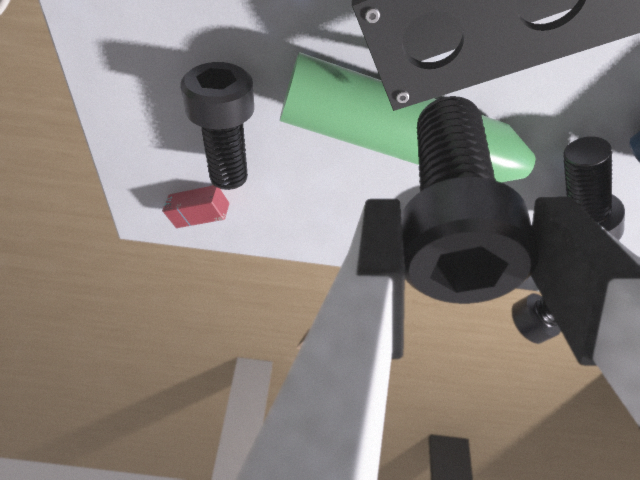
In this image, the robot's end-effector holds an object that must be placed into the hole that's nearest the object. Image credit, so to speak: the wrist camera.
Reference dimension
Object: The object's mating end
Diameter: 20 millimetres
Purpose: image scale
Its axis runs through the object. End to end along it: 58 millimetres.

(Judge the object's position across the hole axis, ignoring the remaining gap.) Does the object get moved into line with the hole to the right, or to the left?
left
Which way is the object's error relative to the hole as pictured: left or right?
Right
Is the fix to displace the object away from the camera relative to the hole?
No
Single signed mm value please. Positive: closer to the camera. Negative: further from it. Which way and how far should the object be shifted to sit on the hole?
7.0
